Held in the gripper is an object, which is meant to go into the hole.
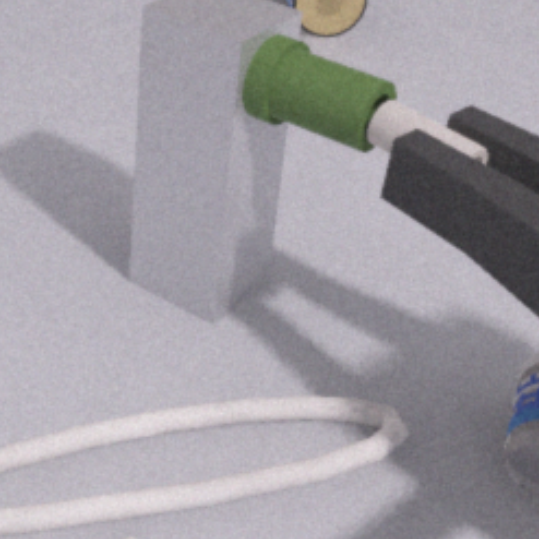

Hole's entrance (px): (377, 117)
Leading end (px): (383, 122)
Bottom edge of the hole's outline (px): (368, 140)
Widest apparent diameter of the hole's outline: 50 px
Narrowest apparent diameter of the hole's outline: 19 px
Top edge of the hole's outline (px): (386, 93)
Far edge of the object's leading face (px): (394, 126)
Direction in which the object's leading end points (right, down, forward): [-0.67, -0.48, 0.57]
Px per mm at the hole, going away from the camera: 1.6
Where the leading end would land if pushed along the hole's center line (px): (374, 119)
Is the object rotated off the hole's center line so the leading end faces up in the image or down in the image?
Up
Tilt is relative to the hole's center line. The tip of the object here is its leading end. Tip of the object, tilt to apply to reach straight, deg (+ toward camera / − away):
7.2°
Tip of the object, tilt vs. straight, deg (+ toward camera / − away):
-7.2°
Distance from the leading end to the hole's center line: 1 mm
